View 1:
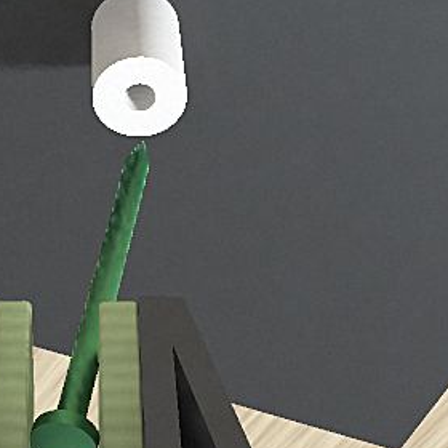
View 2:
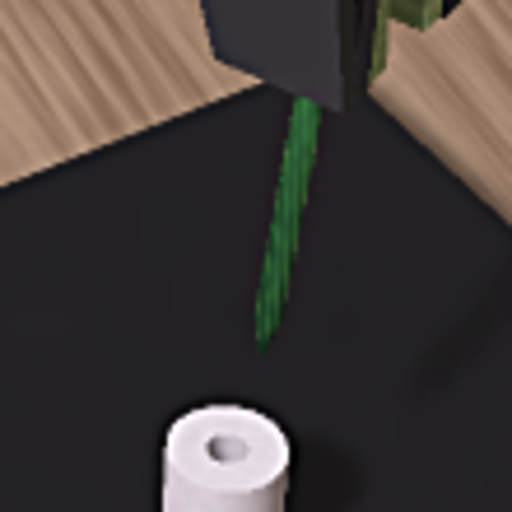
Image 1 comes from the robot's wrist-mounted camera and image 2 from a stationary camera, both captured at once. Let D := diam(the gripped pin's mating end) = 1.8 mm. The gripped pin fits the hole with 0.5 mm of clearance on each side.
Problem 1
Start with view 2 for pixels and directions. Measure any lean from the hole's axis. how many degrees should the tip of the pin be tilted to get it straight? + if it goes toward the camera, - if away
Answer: -9°
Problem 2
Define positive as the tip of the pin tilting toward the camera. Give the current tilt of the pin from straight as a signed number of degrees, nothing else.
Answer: 9
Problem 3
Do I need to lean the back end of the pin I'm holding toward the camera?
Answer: Yes.
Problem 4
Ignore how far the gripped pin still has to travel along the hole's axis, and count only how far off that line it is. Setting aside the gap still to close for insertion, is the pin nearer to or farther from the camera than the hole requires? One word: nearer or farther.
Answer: nearer
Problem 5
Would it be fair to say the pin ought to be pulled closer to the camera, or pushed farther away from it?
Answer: pushed
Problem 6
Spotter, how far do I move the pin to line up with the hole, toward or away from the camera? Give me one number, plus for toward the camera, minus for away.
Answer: -1 mm
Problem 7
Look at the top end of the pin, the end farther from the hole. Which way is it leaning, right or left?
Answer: Right
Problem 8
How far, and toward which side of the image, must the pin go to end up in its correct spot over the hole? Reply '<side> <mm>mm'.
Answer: left 2mm
